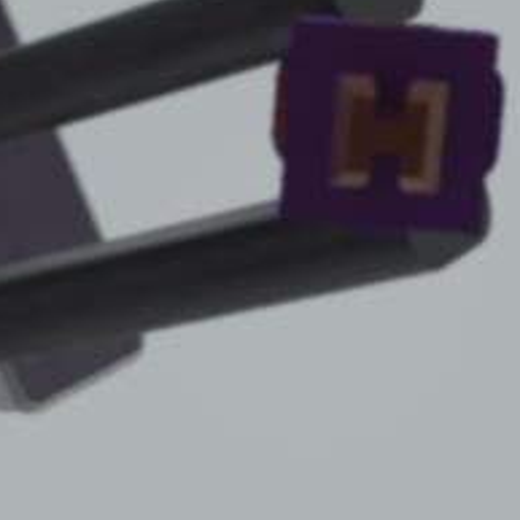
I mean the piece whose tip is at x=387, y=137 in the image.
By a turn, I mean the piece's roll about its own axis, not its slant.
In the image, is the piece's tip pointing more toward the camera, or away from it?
toward
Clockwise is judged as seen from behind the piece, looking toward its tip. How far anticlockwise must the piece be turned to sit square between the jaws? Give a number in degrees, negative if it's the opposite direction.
-22
